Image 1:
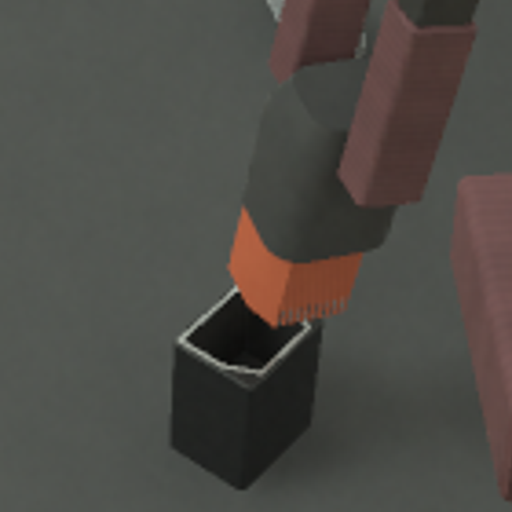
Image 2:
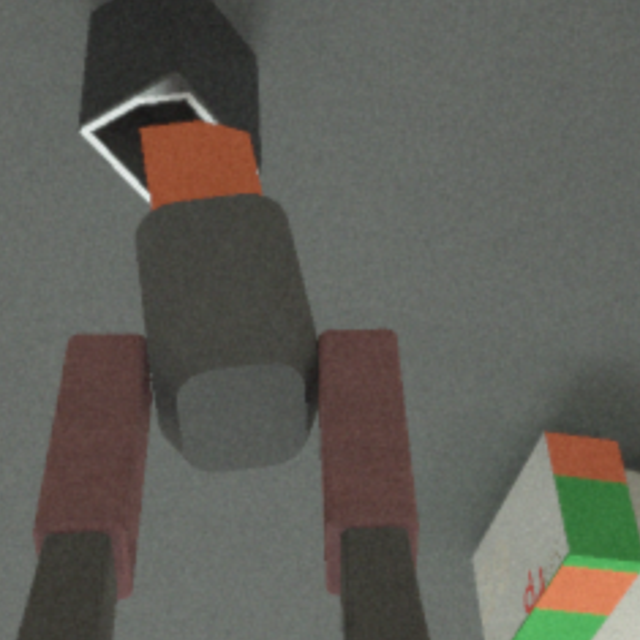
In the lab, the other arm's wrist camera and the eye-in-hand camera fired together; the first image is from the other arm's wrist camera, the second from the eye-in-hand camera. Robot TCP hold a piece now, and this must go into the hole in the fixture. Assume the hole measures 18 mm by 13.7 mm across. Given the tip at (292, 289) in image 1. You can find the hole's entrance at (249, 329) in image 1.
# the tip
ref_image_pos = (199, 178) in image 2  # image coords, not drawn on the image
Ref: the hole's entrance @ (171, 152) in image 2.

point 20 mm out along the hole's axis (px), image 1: (256, 241)
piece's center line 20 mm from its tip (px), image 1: (317, 205)
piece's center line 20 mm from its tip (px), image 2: (217, 278)
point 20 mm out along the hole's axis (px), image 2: (168, 254)
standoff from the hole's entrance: 11.7 mm
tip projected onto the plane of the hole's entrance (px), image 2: (200, 121)
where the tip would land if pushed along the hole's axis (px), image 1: (287, 339)
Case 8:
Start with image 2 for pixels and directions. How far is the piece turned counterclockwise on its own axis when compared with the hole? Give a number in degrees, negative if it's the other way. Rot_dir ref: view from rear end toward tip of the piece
-31
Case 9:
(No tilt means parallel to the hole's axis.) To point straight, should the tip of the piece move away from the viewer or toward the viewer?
toward
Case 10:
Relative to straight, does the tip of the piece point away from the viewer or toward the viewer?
away
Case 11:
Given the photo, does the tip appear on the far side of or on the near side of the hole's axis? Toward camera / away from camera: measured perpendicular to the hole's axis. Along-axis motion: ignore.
near side
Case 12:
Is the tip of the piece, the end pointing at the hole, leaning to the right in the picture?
No
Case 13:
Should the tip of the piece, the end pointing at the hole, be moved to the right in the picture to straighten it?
Yes
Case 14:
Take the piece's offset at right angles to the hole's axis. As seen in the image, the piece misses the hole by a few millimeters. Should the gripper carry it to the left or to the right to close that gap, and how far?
To the left, 3.7 mm
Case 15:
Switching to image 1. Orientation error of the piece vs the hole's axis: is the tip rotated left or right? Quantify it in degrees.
7° left
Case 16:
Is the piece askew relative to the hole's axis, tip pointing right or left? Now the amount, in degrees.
7° left
